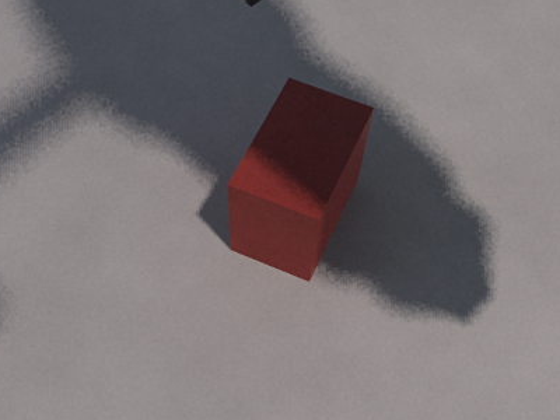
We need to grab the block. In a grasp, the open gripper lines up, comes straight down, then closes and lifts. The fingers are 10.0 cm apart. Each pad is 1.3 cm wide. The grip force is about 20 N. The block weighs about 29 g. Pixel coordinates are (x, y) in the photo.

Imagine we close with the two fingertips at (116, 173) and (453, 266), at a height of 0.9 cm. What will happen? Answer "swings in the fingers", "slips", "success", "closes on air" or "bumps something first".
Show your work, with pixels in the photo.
Way in: clear.
The fingers overlap it by 2.5 cm from their tips.
Width at the pads: 2.5 cm
Once gripped, the pads press on it about 5° from head-on.
Weight: about 29 g
Center of mass: (299, 182), 0.8 cm horizontally from the middle of where it's gripped
The pads can hold that.
Answer: success
